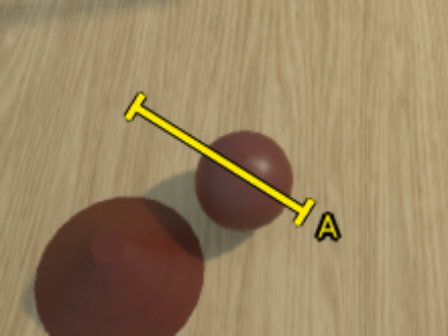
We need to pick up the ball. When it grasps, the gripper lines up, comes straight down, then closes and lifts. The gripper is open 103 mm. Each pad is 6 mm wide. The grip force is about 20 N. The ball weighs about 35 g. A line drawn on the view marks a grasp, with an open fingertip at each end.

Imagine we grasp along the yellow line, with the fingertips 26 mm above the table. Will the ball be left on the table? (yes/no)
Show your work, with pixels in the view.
Open fingertips: (135, 106) and (304, 212)
Way in: clear.
The fingers overlap it by 22 mm from their tips.
Width at the pads: 46 mm
Once gripped, the pads press on it about 10° from head-on.
Weight: about 35 g
Center of mass: (243, 180), 2 mm horizontally from the middle of where it's gripped
The pads can hold that.
Answer: no
